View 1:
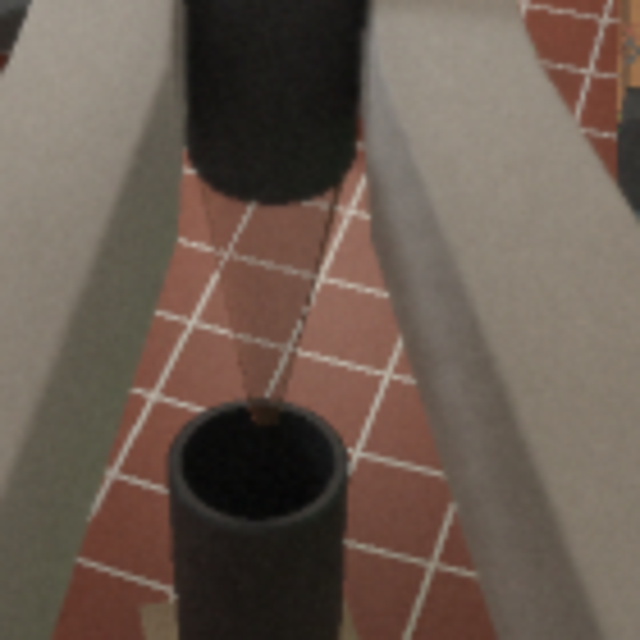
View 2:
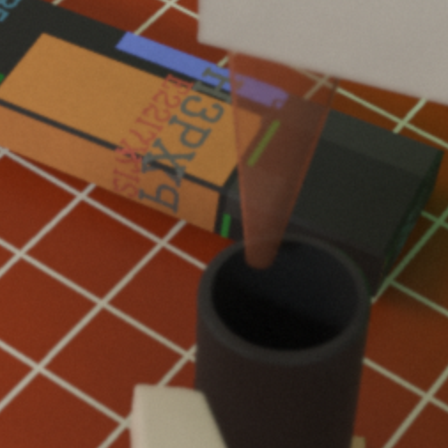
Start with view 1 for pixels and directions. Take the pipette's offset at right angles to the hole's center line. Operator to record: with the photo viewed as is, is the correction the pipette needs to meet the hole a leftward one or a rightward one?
Leftward

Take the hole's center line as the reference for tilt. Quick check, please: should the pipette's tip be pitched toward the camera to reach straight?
Yes

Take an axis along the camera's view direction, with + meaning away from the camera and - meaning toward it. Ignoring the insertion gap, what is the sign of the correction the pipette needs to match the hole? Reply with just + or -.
-
